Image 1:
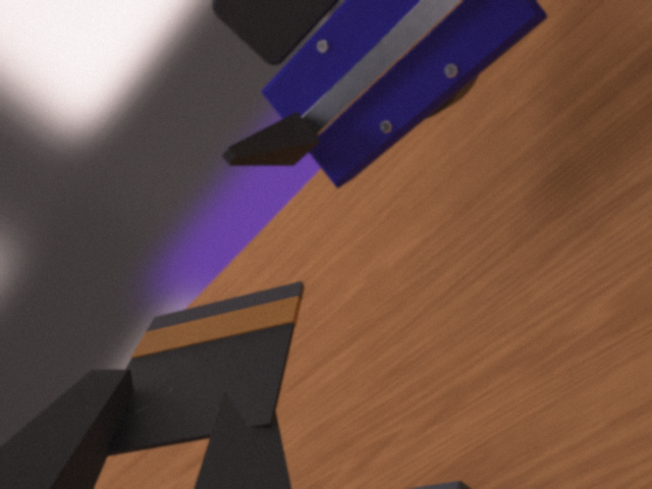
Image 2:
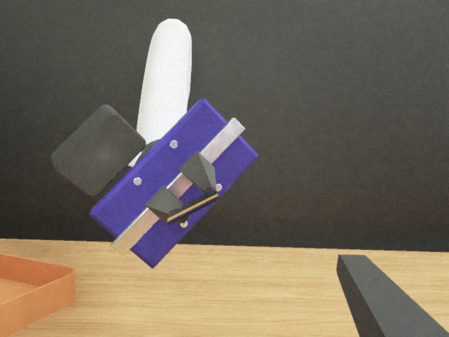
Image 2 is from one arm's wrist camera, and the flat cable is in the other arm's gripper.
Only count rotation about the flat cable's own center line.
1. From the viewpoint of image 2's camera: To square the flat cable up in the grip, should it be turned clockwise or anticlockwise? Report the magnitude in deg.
19° anticlockwise
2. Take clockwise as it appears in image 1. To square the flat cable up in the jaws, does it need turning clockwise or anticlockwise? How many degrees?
19° clockwise
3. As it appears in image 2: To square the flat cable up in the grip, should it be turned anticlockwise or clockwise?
Anticlockwise
